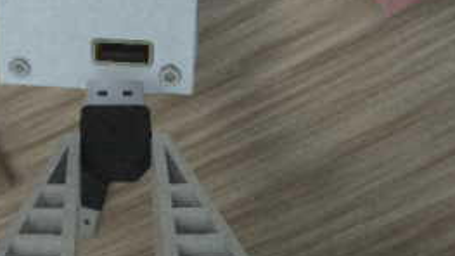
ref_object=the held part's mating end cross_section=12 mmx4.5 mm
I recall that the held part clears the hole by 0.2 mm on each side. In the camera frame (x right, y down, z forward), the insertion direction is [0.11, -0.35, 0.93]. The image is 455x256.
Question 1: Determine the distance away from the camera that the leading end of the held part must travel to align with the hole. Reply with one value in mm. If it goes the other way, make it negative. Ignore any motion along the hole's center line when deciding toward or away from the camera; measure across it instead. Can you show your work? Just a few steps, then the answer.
Tip at [114, 88], hole at [122, 52]
Gap along the axis ≈ 17.1 mm
Pushed straight in, it lands at [122, 52]
Its miss has a component of 0.6 px toward the camera
Scale that way ≈ 3.83 px/mm
Offset = 0.6 / 3.83 = 0.2 mm
Final answer: 0.2
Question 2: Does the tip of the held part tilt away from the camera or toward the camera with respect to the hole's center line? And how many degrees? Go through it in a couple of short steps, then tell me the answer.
If it were straight, the held part would be seen about 30° from end-on
It's seen about 31° from end-on
Its tail end leans 31 - 30 = 1° away from the camera, so its tip points toward the camera
Final answer: 1° toward
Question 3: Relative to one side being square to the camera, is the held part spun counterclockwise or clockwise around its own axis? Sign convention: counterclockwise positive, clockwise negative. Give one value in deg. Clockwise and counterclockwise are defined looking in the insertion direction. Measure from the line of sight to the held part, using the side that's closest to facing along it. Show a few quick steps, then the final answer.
Across its tip, its midline runs from [86, 88] to [142, 88]
Square to the camera, that would run from [86, 89] to [142, 88]
So it's rolled about 1° clockwise
Final answer: -1
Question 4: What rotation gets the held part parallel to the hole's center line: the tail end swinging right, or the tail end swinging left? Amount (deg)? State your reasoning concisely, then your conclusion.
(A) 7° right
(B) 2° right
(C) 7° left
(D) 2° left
Tip at [114, 88]
30 mm back along its center line: [116, 170]
If it were straight, that would be at [98, 167]
The difference has a component of 18.4 px right
At about 5.36 px/mm, that's 18.4 / 5.36 = 3.4 mm
Its tail end leans asin(3.4 / 30) = 7° that way, so its tip points left
Final answer: C
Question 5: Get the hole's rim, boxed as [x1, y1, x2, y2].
[95, 42, 149, 63]
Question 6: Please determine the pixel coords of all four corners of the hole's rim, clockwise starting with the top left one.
[95, 42], [149, 44], [148, 63], [95, 60]
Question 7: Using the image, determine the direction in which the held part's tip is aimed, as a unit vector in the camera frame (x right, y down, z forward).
[0.00, -0.38, 0.93]
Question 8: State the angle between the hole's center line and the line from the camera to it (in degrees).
28
